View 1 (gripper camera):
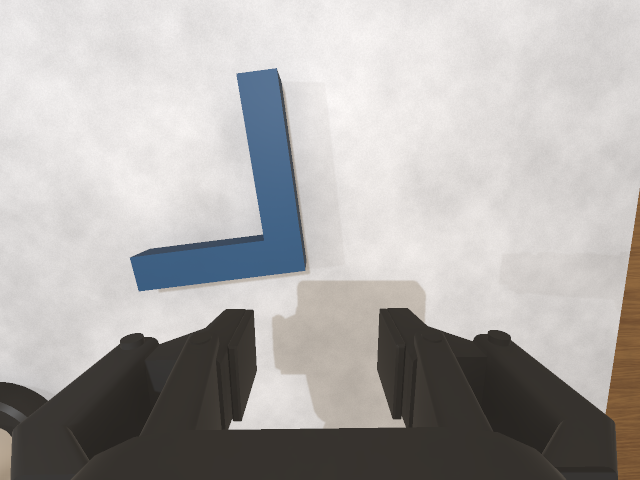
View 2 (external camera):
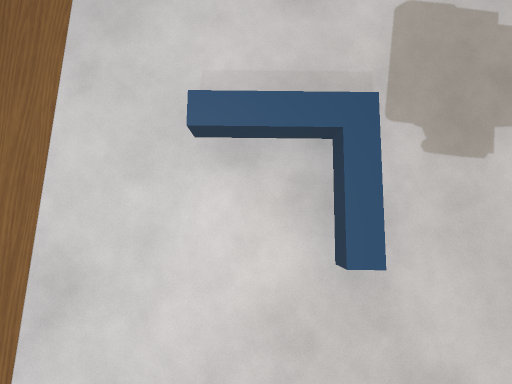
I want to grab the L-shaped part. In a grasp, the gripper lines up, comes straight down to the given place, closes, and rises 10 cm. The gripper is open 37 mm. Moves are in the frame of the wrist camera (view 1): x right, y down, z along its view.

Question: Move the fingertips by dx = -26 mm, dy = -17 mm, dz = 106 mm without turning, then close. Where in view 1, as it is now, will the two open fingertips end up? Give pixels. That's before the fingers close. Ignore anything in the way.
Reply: (250, 260) and (307, 260)

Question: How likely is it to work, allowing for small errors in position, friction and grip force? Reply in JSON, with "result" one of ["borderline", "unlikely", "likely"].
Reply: {"result": "unlikely"}

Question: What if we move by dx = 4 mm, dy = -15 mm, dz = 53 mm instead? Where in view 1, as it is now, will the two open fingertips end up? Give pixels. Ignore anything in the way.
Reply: (288, 271) and (365, 271)

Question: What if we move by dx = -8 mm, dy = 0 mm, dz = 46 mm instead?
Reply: (258, 306) and (340, 306)
